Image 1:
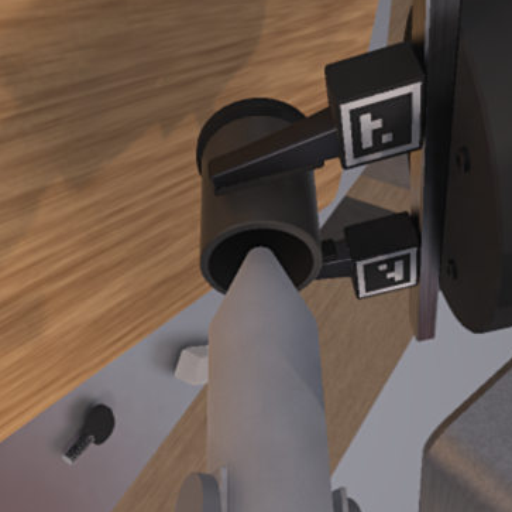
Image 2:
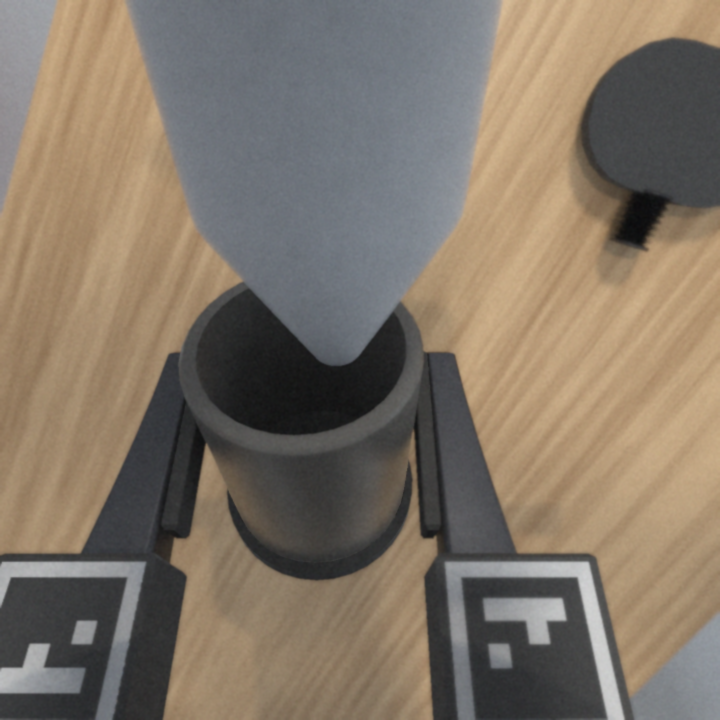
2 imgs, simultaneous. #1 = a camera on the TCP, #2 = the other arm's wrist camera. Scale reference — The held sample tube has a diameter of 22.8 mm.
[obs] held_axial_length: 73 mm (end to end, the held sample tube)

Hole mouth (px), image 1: [260, 265]
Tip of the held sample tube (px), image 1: [260, 255]
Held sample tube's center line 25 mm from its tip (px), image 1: [263, 349]
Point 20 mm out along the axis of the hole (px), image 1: [263, 338]
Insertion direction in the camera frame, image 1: [0.00, -0.88, 0.48]
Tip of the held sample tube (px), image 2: [336, 346]
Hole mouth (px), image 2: [302, 344]
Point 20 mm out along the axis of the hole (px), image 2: [281, 194]
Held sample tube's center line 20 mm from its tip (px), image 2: [328, 193]
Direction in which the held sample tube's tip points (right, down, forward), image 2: [0.00, 0.63, 0.78]
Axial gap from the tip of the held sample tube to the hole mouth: 0.6 mm
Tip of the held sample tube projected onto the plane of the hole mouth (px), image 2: [337, 349]
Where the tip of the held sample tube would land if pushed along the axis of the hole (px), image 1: [260, 253]

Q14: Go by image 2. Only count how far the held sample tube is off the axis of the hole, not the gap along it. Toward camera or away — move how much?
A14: 1.2 mm away from the camera.

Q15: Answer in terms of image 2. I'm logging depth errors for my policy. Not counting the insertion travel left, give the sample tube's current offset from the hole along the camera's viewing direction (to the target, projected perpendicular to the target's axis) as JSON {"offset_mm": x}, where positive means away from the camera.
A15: {"offset_mm": -1.2}

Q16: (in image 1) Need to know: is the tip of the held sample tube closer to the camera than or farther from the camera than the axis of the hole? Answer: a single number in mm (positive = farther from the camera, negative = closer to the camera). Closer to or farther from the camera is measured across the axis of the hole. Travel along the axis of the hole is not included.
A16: -4.2

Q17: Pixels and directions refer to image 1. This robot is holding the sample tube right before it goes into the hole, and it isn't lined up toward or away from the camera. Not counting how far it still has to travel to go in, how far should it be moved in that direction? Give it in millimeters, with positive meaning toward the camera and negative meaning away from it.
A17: -4.2 mm

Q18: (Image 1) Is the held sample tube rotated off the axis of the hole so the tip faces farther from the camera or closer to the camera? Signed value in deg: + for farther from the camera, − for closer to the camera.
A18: 0.0

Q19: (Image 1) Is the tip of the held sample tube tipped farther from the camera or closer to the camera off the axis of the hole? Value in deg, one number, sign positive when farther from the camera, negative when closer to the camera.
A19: 0.0
